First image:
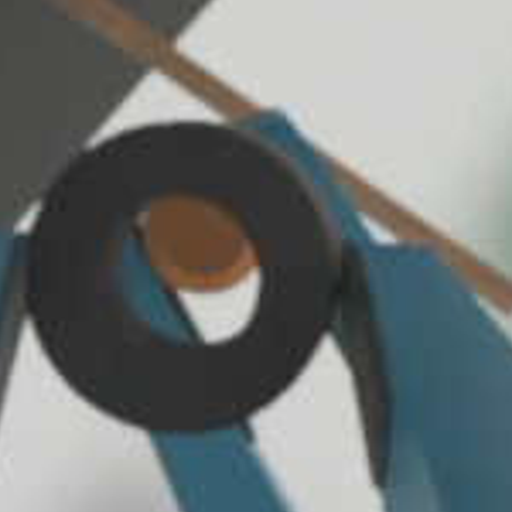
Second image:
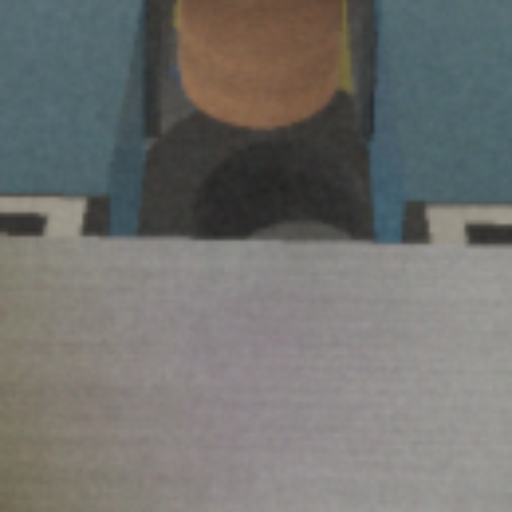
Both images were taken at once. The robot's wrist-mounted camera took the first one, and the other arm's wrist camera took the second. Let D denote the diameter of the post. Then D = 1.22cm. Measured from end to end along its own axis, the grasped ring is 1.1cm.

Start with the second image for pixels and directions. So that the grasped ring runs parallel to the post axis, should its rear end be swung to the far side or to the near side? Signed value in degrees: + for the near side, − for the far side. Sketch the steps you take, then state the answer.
Leading end at (278, 205)
10 mm back along its center line: (293, 283)
If it were straight, that would be at (275, 291)
The difference has a component of 7.4 px to the far side
At about 9.25 px/mm, that's 7.4 / 9.25 = 0.8 mm
Its rear end leans asin(0.8 / 10) = 5° that way, so its leading end points to the near side
Answer: +5
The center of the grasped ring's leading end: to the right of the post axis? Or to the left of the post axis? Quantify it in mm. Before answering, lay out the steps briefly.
Leading end at (278, 205), post at (259, 91)
Gap along the axis ≈ 10.8 mm
Pushed straight on, it lands at (281, 103)
Its miss has a component of 23.0 px right
Scale that way ≈ 13.0 px/mm
Offset = 23.0 / 13.0 = 1.8 mm
Answer: 1.8 mm right
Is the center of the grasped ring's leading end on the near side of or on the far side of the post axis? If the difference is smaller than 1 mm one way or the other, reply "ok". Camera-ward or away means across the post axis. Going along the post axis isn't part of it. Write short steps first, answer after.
Leading end at (278, 205), post at (259, 91)
Gap along the axis ≈ 10.8 mm
Pushed straight on, it lands at (281, 103)
Its miss has a component of 11.8 px to the near side
Scale that way ≈ 8.87 px/mm
Offset = 11.8 / 8.87 = 1.3 mm
Answer: near side
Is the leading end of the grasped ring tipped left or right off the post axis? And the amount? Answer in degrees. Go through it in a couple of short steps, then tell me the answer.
Leading end at (278, 205)
10 mm back along its center line: (293, 283)
If it were straight, that would be at (275, 291)
The difference has a component of 17.7 px right
At about 12.07 px/mm, that's 17.7 / 12.07 = 1.5 mm
Its rear end leans asin(1.5 / 10) = 9° that way, so its leading end points left
Answer: 9 degrees left
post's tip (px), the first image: (205, 235)
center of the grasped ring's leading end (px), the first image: (196, 266)
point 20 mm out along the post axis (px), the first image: (207, 252)
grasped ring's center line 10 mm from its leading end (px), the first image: (176, 277)
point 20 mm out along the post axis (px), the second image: (255, 271)
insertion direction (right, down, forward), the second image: [0.02, -0.83, -0.55]
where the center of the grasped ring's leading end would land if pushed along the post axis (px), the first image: (195, 256)
